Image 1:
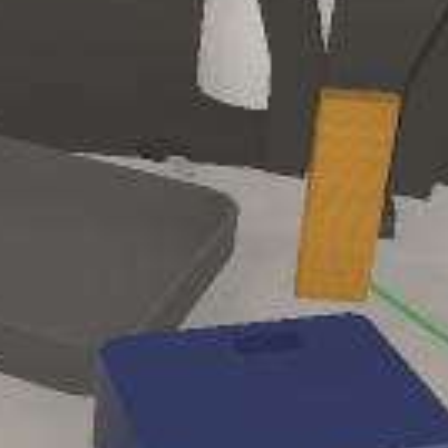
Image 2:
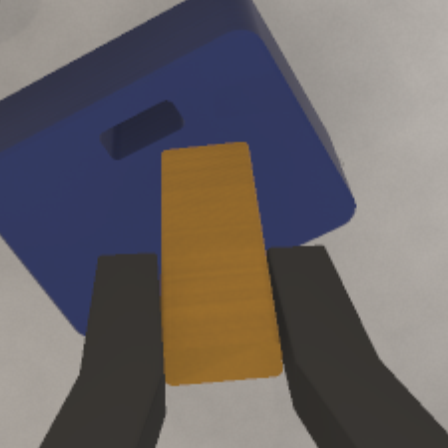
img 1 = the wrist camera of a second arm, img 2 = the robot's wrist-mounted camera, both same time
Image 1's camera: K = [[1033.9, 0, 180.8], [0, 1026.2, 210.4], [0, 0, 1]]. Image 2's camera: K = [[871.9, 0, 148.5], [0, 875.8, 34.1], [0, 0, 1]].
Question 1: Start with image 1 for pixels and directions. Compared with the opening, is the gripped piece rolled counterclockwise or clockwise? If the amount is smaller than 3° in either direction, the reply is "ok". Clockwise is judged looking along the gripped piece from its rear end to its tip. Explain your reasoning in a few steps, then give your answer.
Across its tip, its midline runs from [294, 290] to [365, 296]
Matched to the opening, that would run from [297, 297] to [361, 288]
So it's rolled about 22° clockwise
=> clockwise
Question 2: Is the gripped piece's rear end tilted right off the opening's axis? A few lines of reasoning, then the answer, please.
Tip at [329, 293]
50 mm back along its center line: [358, 104]
If it were straight, that would be at [365, 102]
The difference has a component of 6.3 px left
At about 4.56 px/mm, that's 6.3 / 4.56 = 1.4 mm
Its rear end leans asin(1.4 / 50) = 2° that way, so its tip points right
=> no
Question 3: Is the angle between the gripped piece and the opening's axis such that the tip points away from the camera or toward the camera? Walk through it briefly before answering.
If it were straight, the gripped piece would be seen about 60° from end-on
It's seen about 58° from end-on
Its rear end leans 60 - 58 = 2° toward the camera, so its tip points away from the camera
=> away
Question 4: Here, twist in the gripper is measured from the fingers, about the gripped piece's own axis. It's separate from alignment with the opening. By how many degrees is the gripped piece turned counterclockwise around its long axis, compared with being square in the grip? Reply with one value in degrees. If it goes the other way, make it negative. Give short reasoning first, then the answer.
Across its tip, its midline runs from [294, 290] to [365, 296]
Square in the fingers, that would run from [294, 288] to [365, 298]
So it's rolled about 6° counterclockwise
=> 6
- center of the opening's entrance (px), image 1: [268, 342]
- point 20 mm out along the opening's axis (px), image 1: [279, 274]
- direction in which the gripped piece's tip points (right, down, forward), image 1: [-0.06, 0.88, 0.47]
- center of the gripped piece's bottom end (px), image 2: [205, 160]
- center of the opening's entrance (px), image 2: [141, 130]
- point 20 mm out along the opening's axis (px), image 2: [142, 182]
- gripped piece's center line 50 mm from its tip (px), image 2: [221, 353]
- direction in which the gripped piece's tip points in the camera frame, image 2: [0.01, -0.44, 0.90]
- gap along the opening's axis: 16.0 mm
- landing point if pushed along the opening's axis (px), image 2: [200, 120]
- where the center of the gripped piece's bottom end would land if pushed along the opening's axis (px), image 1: [319, 347]
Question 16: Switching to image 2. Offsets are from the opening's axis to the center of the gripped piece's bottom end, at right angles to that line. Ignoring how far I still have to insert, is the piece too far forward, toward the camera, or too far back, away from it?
It's too far forward.
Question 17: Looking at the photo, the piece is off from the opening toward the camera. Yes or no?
Yes
